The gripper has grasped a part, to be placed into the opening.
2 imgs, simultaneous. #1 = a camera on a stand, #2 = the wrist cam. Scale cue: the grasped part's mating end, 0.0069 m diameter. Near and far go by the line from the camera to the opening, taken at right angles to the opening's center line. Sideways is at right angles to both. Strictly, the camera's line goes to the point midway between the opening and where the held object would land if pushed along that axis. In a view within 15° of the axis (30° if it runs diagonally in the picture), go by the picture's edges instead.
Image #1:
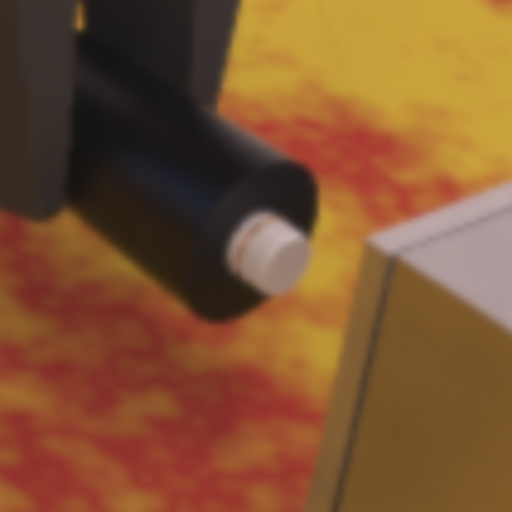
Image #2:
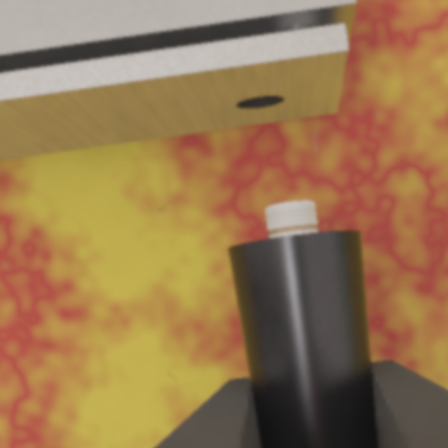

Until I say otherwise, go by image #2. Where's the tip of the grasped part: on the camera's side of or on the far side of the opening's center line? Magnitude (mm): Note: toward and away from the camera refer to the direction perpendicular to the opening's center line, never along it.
camera's side, 4.4 mm
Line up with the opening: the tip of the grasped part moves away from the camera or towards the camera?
away
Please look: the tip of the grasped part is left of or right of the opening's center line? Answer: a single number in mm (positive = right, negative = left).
2.3
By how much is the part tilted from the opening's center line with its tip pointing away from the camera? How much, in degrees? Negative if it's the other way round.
0
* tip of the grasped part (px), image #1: (287, 266)
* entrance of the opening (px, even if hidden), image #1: (409, 376)
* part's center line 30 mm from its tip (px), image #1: (90, 127)
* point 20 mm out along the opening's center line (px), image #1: (266, 277)
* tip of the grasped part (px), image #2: (289, 205)
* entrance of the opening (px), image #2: (260, 102)
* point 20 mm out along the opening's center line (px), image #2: (278, 238)
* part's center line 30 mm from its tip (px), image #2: (316, 416)
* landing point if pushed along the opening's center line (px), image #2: (274, 92)
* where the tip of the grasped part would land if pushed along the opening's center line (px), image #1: (402, 345)
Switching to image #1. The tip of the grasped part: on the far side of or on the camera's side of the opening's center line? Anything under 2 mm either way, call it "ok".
camera's side
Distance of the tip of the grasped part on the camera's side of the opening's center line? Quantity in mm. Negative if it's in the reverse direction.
4.5
